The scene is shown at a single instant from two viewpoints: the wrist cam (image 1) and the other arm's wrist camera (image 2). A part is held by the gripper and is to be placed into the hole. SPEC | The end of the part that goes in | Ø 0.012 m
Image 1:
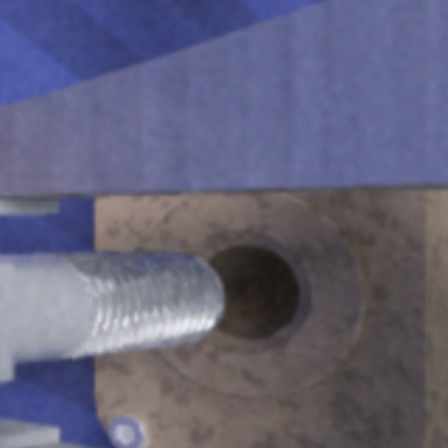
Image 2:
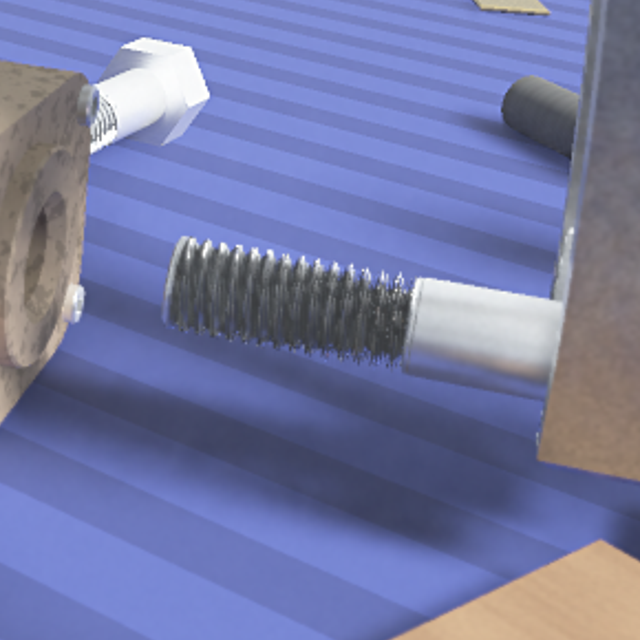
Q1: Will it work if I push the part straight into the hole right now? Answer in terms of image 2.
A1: Yes. It's lined up and straight, so guide it straight in.

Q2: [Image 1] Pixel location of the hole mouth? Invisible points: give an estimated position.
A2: [239, 292]

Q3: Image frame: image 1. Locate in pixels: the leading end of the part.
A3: [175, 296]

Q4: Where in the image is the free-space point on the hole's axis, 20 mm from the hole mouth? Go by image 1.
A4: [161, 298]

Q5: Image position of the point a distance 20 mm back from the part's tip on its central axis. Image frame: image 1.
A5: [87, 303]

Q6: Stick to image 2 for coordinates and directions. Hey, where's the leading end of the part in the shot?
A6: [173, 281]

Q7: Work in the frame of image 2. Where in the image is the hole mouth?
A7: [46, 257]

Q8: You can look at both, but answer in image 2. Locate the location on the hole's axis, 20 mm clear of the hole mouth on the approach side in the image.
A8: [202, 286]

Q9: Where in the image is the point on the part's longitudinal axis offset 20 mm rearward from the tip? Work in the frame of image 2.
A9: [337, 311]

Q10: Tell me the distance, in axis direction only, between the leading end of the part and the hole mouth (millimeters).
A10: 16.5

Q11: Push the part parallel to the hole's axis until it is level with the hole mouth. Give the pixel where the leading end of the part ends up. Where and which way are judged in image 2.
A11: [46, 257]

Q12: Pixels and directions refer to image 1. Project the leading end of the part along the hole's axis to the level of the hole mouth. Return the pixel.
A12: [239, 292]
